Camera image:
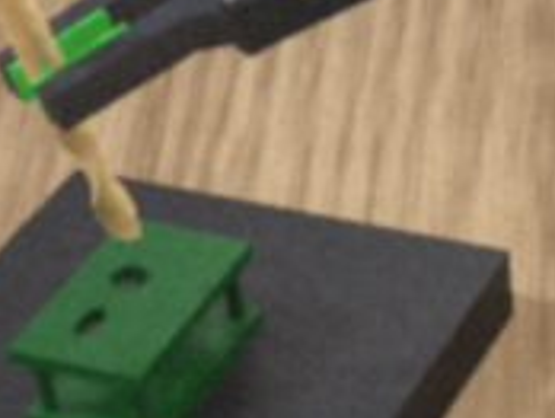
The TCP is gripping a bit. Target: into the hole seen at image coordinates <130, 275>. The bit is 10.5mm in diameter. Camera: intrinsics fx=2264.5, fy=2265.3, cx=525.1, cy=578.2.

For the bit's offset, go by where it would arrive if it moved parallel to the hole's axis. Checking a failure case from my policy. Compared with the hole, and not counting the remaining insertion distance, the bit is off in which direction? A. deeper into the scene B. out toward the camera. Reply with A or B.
B
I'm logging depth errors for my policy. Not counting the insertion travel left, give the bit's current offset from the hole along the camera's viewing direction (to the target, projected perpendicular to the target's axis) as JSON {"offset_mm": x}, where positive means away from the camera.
{"offset_mm": -11.3}
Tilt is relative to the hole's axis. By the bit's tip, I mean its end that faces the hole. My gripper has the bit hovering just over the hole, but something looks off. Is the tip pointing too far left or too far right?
Too far right.
